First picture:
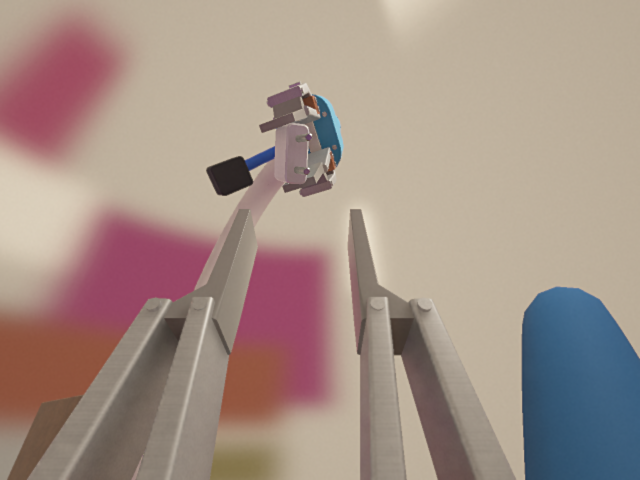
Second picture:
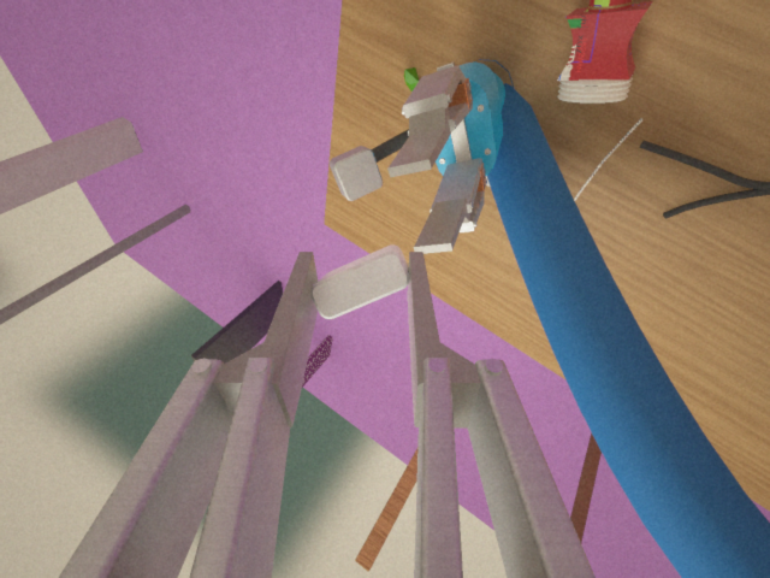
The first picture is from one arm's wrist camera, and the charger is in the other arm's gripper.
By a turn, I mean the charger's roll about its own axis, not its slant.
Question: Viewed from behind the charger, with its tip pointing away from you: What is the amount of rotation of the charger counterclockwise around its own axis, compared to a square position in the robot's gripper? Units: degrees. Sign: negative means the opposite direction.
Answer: 24
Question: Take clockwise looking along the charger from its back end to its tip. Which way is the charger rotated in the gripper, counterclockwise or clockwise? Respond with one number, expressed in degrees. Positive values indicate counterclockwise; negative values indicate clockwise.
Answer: 24
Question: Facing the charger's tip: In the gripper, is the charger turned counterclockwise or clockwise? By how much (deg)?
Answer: clockwise, 24 deg
